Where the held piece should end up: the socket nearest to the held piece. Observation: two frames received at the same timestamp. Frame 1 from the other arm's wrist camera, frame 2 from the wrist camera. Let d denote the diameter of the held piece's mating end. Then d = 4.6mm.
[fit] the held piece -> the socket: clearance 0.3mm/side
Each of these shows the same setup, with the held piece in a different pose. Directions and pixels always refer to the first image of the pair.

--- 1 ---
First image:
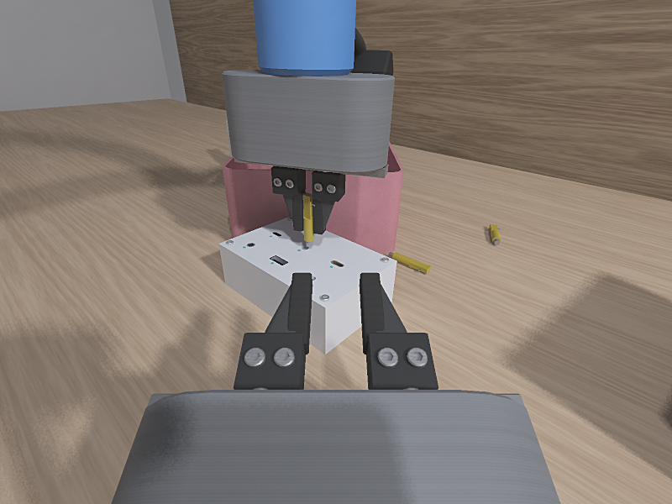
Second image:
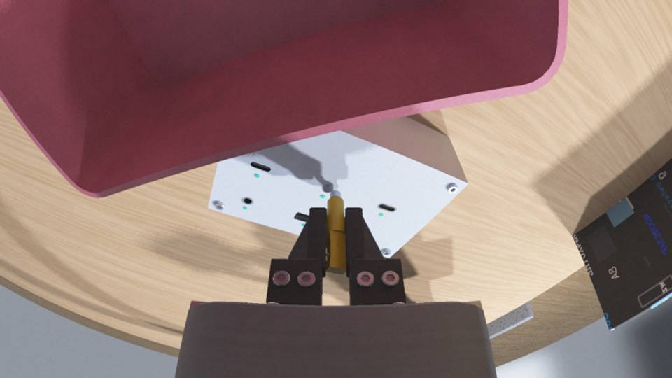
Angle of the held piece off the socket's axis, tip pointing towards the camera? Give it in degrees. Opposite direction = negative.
-1.0

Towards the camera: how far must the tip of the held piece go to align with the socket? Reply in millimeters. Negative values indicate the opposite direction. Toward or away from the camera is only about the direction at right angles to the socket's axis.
-2
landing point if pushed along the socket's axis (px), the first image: [309, 248]

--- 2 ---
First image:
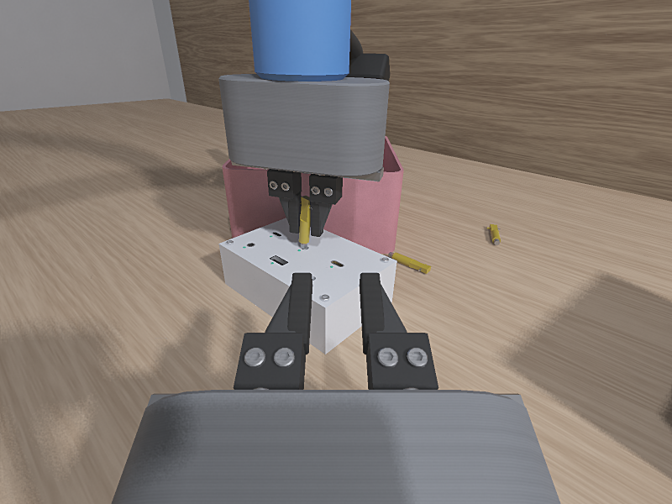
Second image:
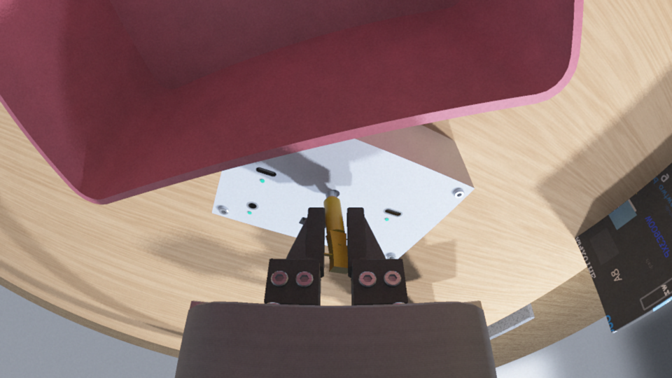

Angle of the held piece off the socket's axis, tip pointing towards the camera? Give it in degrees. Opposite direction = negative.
-2.7

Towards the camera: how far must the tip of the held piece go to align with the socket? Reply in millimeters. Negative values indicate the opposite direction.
1
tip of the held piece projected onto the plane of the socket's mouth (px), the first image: [303, 247]

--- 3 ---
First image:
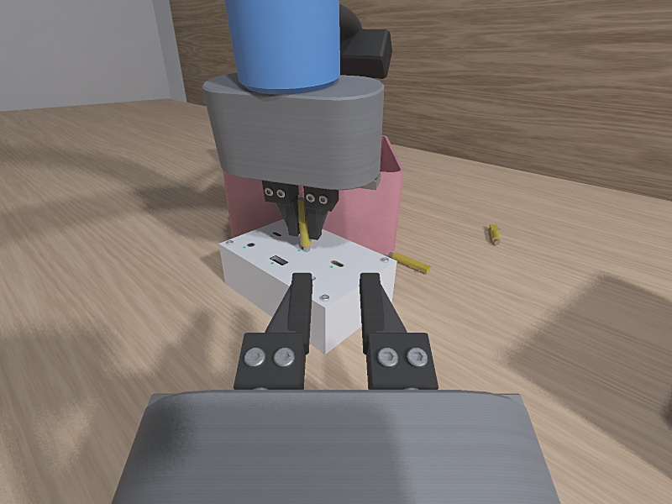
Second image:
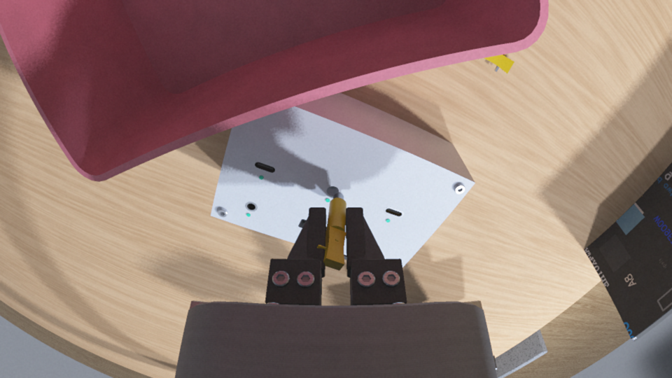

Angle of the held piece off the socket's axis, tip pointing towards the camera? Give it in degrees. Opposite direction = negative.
1.2

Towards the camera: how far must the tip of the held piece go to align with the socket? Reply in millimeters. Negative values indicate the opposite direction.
-4
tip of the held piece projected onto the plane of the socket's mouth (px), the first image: [306, 250]

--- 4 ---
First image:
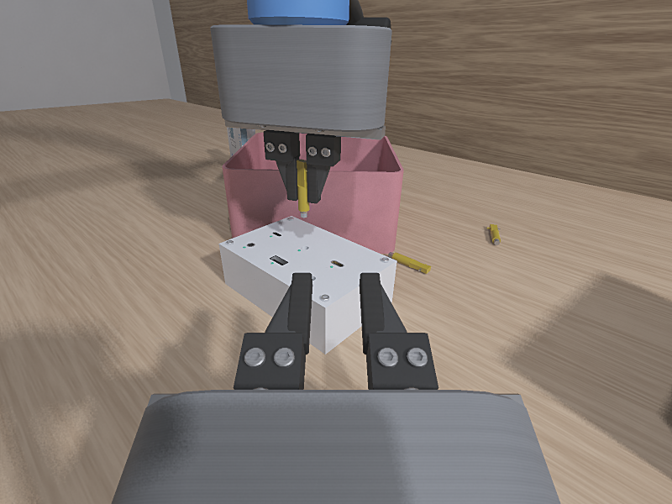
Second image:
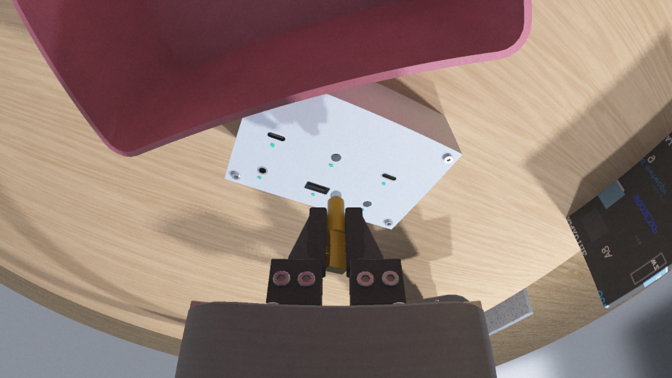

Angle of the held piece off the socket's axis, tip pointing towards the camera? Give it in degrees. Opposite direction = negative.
0.0

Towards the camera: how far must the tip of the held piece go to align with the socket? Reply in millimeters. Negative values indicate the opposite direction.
0
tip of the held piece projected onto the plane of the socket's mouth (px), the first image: [305, 247]

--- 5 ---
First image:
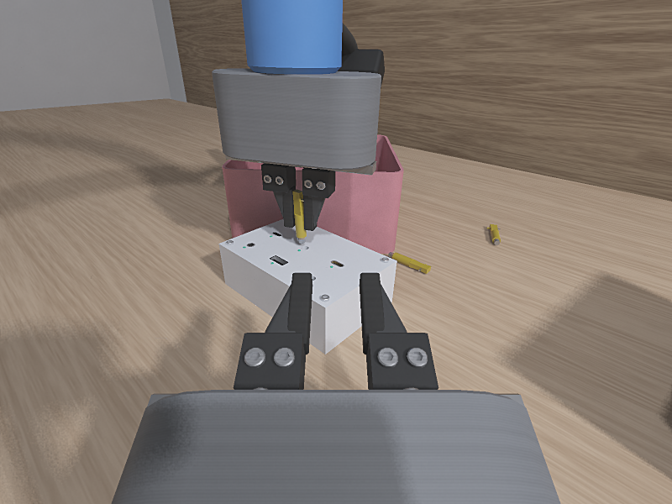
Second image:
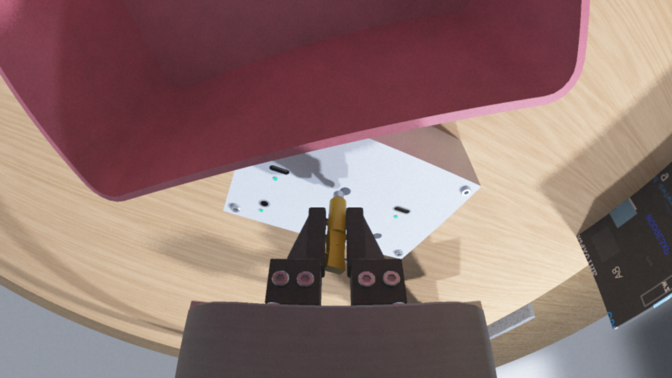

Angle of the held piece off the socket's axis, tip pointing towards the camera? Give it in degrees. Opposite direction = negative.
1.1

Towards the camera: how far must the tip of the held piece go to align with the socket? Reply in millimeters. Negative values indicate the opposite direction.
3
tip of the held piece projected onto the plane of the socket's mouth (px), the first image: [302, 246]
